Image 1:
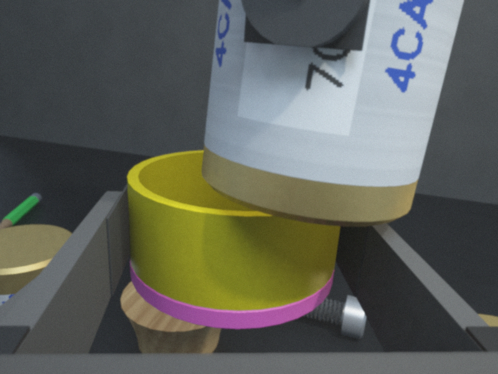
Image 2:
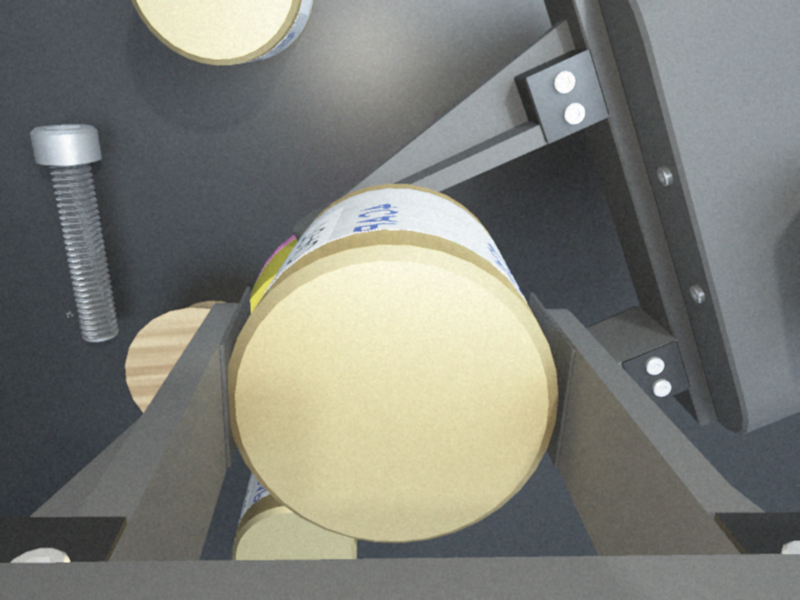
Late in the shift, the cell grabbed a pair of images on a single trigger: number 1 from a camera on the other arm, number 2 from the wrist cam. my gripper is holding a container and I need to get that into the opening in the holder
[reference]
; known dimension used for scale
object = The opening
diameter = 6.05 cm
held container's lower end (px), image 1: [302, 189]
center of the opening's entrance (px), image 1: [237, 175]
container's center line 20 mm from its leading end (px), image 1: [315, 116]
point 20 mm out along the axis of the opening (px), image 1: [241, 111]
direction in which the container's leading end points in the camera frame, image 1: [-0.13, 0.95, 0.27]
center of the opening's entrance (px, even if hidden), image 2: [355, 364]
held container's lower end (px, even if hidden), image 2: [396, 289]
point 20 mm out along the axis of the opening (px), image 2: [354, 402]
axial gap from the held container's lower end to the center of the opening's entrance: 2.3 mm
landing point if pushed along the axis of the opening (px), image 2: [395, 285]
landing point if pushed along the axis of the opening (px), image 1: [301, 197]
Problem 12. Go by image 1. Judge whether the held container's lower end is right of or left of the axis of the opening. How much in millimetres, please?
19.1 mm right
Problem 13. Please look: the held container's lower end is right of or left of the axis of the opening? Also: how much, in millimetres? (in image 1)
19.1 mm right
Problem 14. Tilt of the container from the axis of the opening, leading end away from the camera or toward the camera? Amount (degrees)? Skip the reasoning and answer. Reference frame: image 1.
3° toward
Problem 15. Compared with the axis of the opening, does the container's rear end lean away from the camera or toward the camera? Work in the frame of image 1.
away
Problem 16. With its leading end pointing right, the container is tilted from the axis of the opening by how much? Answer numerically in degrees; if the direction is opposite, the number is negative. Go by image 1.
-4
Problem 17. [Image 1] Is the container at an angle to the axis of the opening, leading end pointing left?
yes
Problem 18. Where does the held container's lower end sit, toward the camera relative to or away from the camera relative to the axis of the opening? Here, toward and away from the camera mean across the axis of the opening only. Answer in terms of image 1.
toward
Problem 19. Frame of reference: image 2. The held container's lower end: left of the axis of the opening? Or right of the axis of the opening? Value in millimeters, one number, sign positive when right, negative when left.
11.8
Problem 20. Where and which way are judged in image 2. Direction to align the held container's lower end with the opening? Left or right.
left
